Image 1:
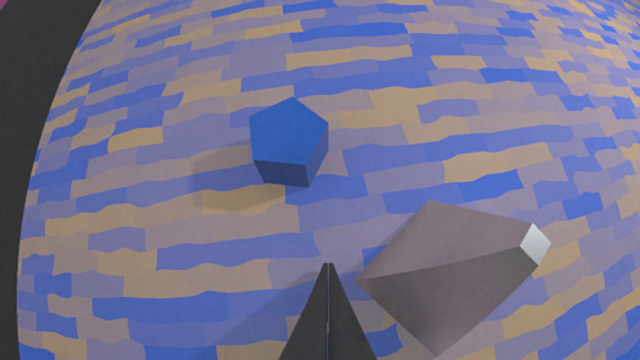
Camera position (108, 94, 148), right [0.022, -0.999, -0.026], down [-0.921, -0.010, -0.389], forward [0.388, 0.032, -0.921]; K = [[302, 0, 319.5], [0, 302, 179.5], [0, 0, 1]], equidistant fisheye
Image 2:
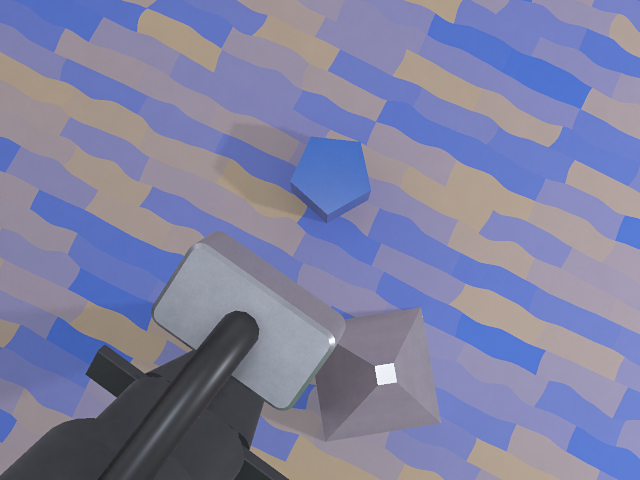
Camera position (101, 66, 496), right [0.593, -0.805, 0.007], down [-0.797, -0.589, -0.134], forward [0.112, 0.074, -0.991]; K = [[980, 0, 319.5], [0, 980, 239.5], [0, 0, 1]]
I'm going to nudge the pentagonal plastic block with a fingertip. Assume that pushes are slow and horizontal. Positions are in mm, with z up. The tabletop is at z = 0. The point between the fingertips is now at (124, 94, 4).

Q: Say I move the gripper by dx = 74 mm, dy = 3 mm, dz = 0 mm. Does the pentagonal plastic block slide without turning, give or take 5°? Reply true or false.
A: false

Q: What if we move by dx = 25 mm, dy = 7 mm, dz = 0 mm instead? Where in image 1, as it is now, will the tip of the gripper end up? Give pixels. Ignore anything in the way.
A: (315, 216)
